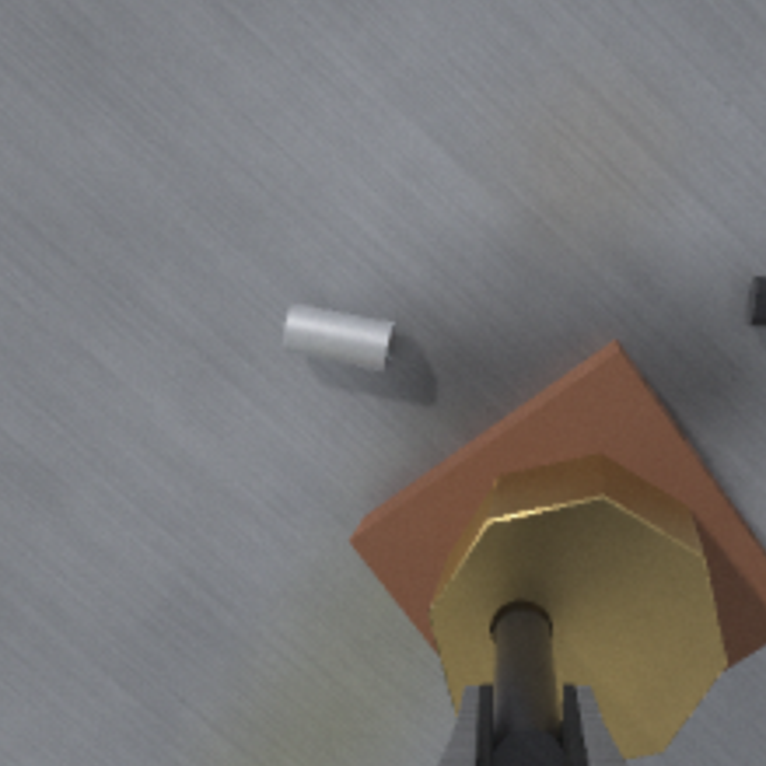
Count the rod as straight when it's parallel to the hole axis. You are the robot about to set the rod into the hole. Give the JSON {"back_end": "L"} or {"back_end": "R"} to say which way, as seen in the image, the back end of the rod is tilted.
{"back_end": "R"}
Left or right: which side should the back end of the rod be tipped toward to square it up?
Left
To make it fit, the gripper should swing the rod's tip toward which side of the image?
Right
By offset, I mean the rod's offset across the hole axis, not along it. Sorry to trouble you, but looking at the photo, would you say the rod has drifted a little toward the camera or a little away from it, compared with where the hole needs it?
away
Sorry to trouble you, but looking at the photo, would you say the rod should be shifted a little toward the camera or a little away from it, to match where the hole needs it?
toward
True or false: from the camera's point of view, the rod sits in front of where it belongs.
False
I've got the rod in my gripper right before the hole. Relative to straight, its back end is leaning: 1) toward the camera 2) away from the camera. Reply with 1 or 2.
1
